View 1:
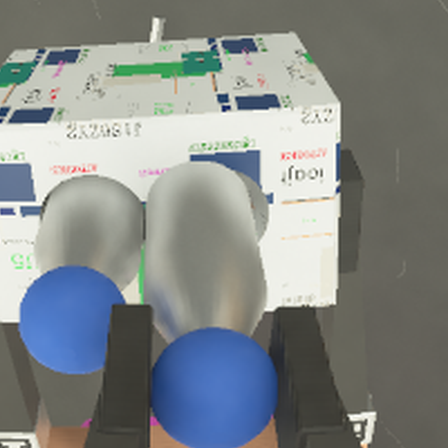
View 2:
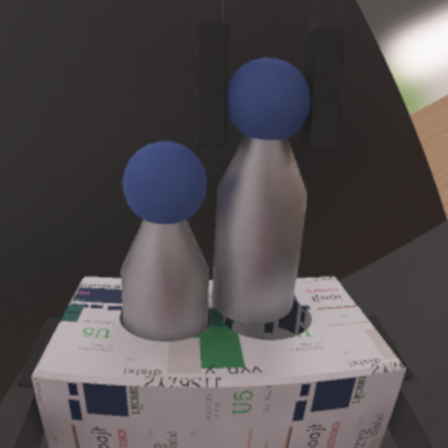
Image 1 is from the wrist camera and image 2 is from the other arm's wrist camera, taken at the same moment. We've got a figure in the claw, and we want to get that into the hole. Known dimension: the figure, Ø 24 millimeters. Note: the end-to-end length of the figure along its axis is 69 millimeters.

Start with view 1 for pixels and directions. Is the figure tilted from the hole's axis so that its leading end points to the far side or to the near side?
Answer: Near side

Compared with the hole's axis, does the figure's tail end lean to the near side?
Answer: No

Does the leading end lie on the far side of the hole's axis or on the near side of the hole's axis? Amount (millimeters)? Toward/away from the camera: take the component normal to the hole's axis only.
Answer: Near side, 5.1 mm

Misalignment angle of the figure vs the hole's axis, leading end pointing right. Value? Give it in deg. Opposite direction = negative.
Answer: 0
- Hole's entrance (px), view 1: (214, 217)
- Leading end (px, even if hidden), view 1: (197, 204)
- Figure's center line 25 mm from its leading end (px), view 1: (203, 269)
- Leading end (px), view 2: (251, 301)
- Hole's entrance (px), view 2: (266, 315)
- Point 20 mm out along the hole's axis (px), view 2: (272, 252)
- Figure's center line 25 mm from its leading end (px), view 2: (259, 224)
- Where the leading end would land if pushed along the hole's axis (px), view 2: (251, 307)
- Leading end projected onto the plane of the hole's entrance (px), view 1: (197, 199)
